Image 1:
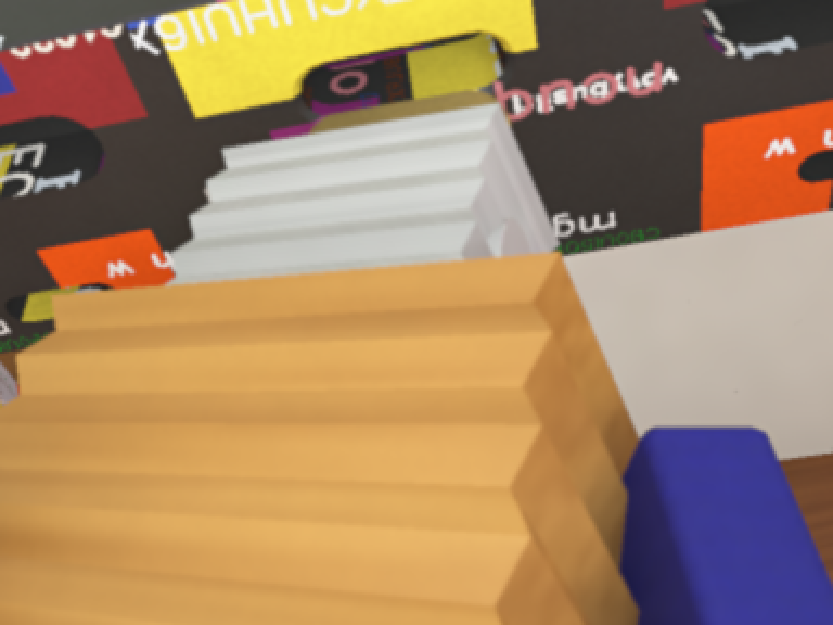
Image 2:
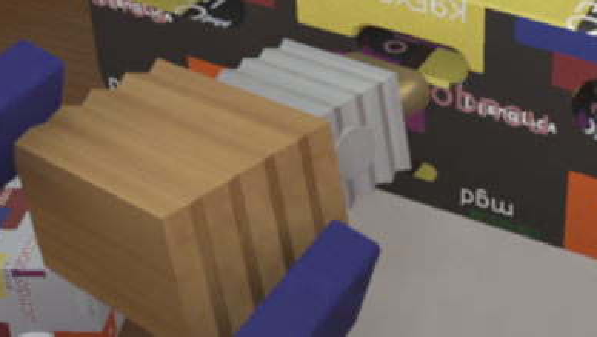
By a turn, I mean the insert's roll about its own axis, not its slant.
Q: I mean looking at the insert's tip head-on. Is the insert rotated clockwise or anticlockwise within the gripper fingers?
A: clockwise

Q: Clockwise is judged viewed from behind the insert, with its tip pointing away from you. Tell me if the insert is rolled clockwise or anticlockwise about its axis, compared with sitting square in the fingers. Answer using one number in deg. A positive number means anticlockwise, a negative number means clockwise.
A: 28

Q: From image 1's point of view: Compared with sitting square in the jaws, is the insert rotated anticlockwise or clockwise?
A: anticlockwise
